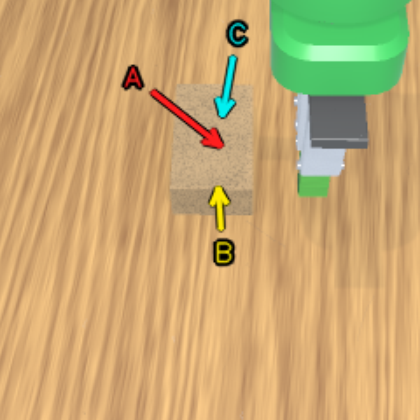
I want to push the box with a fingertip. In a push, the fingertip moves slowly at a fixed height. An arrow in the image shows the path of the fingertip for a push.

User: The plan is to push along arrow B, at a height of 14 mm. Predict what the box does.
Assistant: It slides along with almost no turn.
